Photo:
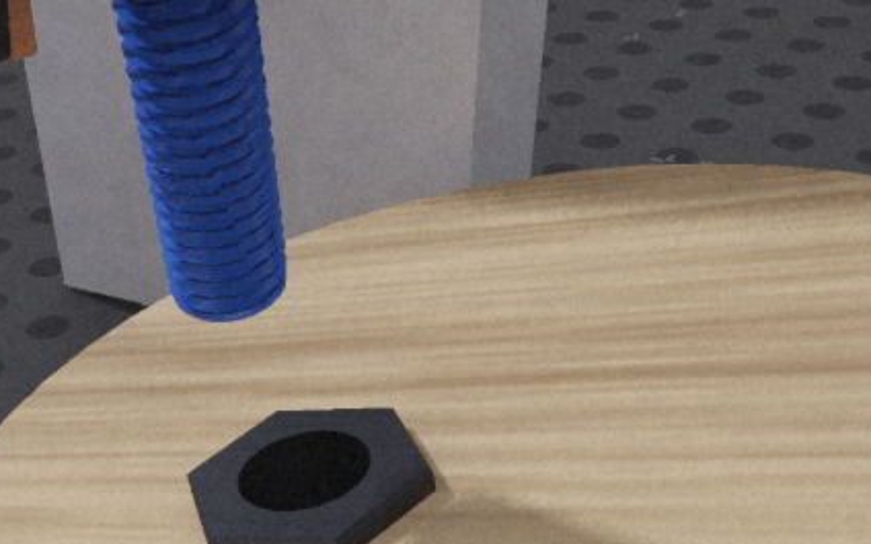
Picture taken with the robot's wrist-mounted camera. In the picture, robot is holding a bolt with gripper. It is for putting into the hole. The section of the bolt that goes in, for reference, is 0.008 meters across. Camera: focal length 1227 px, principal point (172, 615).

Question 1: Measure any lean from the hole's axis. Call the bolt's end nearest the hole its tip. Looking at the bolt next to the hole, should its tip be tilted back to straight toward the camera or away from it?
Its tip should be tilted back toward the camera.
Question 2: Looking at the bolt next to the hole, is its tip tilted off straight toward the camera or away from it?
Its tip is tilted off away from the camera.
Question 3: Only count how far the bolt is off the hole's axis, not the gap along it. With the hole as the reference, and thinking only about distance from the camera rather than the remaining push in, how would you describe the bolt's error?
Further from the camera than the target
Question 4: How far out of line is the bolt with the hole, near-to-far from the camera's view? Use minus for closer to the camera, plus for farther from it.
+5 mm
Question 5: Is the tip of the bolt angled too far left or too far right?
Too far left
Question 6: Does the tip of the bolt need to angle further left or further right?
Further right
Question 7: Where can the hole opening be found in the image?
(303, 469)
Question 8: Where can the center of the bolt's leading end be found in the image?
(229, 286)
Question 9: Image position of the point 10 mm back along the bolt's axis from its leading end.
(208, 152)
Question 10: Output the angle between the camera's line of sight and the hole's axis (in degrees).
56
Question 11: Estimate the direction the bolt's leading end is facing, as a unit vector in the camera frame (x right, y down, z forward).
[0.16, 0.59, 0.79]
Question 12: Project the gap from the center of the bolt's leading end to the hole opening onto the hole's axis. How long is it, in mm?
13 mm
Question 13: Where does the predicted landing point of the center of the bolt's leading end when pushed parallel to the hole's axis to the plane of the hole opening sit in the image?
(270, 442)
